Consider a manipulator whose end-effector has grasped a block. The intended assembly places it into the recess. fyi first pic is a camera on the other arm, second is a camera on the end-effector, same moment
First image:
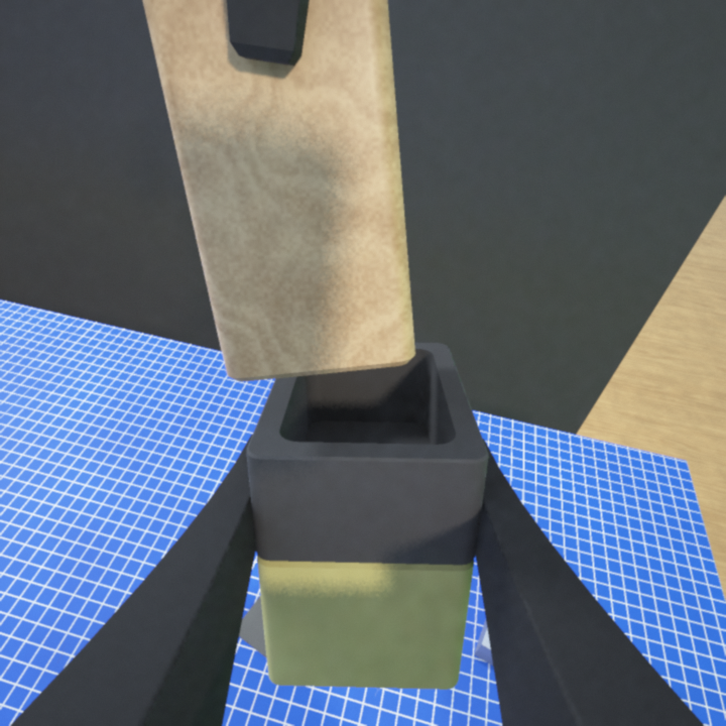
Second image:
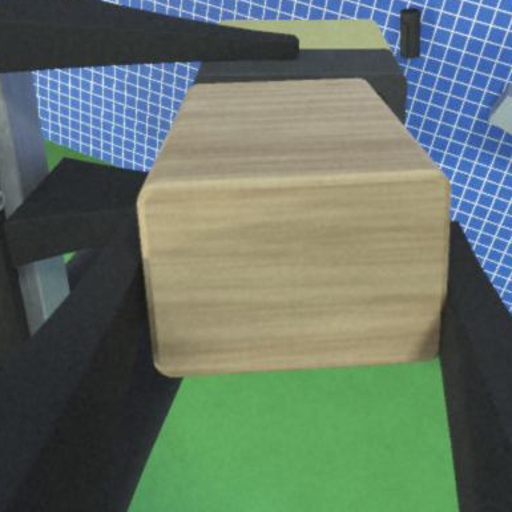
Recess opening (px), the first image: [368, 386]
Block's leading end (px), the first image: [328, 334]
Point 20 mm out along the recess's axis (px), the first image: [369, 283]
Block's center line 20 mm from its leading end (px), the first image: [311, 214]
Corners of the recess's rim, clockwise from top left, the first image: [306, 346], [431, 348], [459, 444], [275, 441]
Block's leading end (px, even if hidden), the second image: [280, 143]
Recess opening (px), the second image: [300, 149]
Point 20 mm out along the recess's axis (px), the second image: [302, 190]
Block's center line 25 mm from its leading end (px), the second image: [285, 184]
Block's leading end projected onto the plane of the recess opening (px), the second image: [280, 122]
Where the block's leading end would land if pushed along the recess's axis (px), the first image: [329, 396]

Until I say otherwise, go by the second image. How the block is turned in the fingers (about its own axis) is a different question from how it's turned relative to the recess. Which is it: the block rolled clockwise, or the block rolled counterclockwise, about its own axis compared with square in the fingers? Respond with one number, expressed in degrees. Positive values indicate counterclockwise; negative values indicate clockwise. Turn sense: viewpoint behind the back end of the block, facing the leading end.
4.5

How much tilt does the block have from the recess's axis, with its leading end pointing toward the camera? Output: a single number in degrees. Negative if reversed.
-7.0

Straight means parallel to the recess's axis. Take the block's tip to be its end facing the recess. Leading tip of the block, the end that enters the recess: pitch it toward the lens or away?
Toward the lens

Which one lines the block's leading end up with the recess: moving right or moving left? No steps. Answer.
Right

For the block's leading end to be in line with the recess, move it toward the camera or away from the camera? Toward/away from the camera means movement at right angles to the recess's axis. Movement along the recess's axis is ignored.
Away

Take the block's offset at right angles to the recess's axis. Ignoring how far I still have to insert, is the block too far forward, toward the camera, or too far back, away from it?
It's too far forward.

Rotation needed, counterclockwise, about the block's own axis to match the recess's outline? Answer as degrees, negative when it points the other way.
-1.2

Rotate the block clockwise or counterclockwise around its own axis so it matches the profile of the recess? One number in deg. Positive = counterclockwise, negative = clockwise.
-1.2

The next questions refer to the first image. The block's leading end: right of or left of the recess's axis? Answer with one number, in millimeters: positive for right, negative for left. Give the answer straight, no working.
-7.1

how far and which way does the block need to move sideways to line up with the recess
7.1 mm right
